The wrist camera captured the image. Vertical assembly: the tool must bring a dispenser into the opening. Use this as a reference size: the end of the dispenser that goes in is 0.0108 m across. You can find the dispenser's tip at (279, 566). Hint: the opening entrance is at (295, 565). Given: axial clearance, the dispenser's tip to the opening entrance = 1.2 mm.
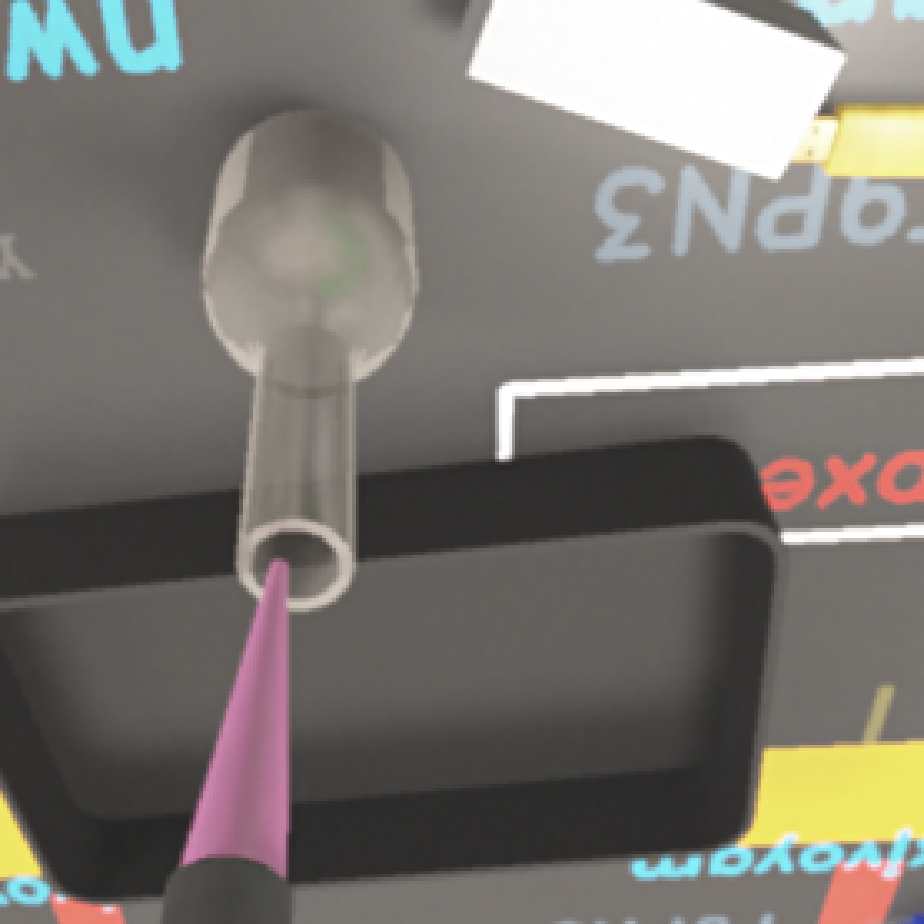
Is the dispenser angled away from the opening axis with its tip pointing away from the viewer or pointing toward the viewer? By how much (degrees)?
toward, 4°
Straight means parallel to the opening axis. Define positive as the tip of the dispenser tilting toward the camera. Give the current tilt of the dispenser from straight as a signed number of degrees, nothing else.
4
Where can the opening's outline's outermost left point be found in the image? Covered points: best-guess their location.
(249, 562)
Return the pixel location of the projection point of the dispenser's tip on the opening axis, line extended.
(294, 572)
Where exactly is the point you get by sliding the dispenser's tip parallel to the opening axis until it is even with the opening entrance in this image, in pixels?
(279, 560)
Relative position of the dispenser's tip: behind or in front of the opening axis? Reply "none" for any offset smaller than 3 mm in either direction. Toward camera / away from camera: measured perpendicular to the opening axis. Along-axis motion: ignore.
none
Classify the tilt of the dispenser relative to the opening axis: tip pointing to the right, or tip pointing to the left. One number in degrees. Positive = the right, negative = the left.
3
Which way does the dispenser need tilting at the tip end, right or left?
Left
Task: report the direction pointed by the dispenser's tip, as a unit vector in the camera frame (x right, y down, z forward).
[0.06, -0.75, 0.66]
